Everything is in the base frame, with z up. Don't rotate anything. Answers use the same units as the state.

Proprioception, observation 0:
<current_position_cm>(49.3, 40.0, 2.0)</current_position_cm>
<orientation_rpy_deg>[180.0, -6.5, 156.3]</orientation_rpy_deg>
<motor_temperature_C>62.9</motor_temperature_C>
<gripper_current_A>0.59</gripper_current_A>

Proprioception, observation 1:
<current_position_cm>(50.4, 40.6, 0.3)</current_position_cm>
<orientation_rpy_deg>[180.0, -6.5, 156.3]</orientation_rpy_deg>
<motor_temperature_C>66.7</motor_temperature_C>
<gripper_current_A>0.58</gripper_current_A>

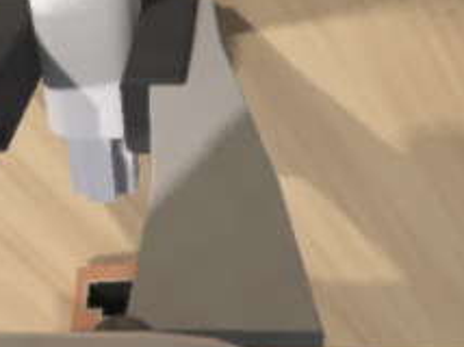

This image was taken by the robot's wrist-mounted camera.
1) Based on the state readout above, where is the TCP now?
(50.4, 40.6, 0.3)
